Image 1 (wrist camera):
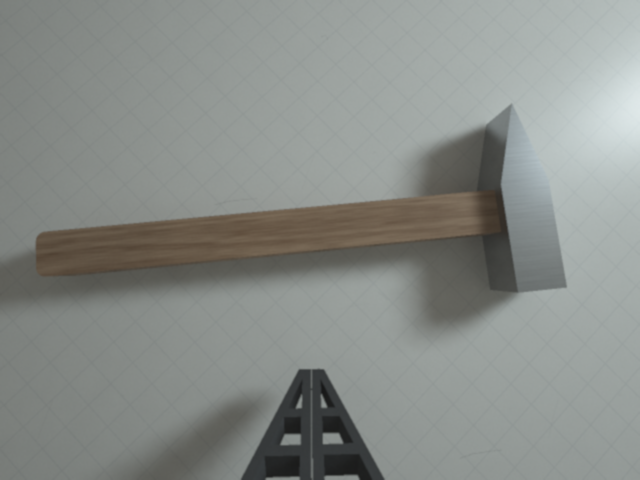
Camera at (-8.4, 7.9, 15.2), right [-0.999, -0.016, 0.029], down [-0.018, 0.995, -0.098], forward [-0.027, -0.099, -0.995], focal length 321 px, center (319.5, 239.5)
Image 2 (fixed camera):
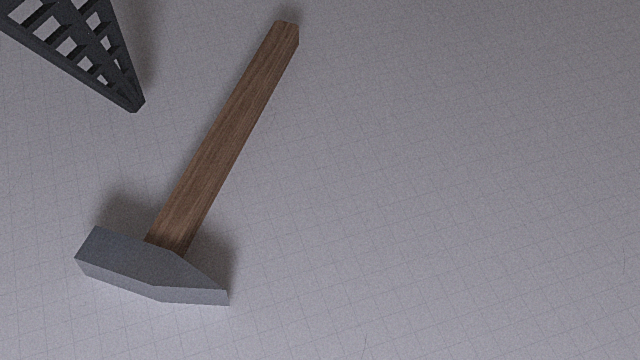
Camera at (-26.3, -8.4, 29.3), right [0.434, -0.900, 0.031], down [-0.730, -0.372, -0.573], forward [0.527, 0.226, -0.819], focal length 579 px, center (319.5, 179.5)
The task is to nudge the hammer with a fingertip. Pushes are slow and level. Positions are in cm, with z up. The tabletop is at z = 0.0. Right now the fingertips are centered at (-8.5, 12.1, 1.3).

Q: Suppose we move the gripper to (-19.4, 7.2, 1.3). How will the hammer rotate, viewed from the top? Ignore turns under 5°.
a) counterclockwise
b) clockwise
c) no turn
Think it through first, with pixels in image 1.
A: The push goes from (311, 375) to (559, 261).
In image 1, it goes mostly right.
The center of mass is at (481, 219). Projected to the push's height, it's at (485, 217).
The push's line passes below the center of mass.
Pushing right, below the center of mass, turns it counterclockwise.
Answer: a
